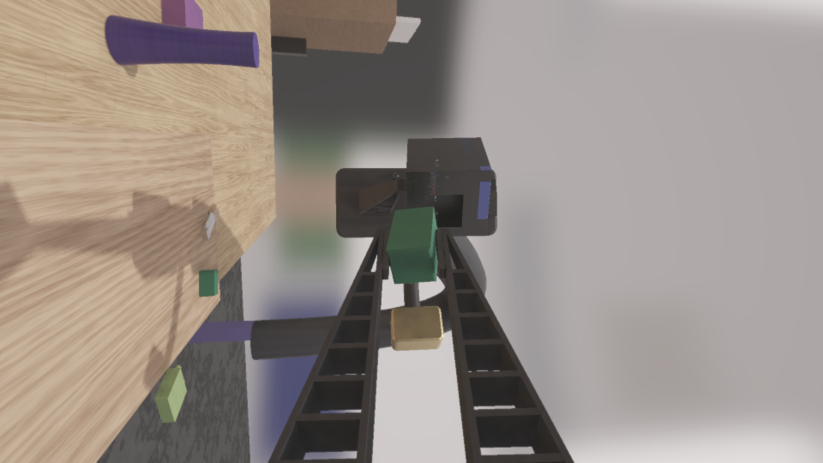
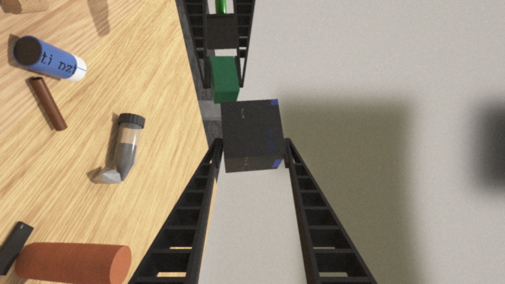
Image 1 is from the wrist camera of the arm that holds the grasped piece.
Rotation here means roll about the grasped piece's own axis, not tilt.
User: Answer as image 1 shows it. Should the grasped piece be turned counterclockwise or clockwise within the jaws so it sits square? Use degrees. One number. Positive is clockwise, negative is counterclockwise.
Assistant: 8
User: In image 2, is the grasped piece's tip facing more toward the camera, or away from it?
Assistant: toward
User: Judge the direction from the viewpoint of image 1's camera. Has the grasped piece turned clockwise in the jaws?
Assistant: no
